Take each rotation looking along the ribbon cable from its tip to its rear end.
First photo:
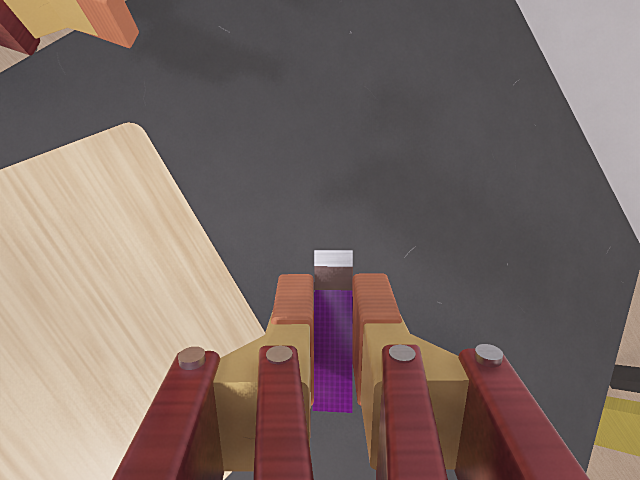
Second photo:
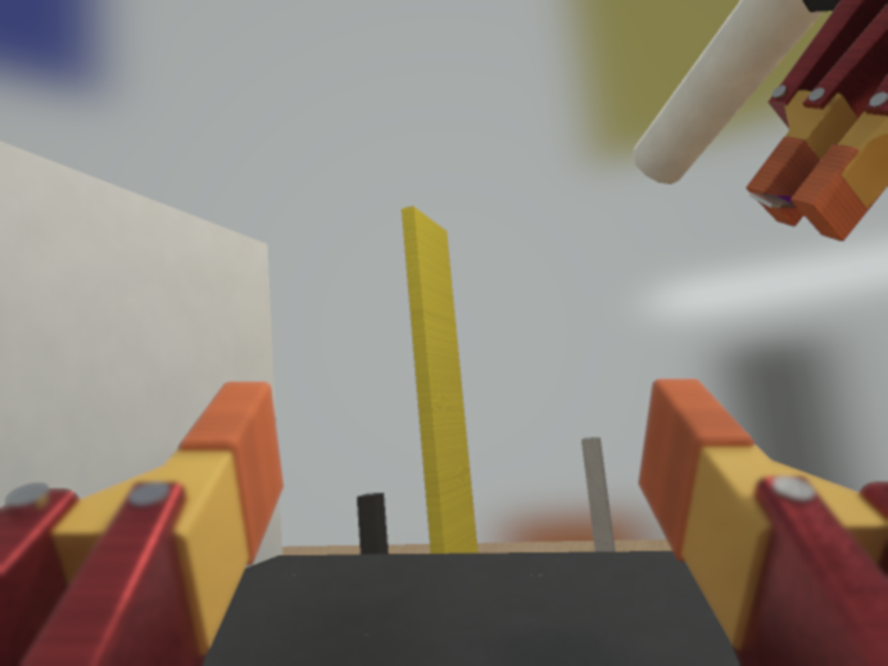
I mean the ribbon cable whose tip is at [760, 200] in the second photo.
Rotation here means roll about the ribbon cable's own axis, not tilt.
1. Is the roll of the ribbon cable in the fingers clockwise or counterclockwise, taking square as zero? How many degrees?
9° clockwise
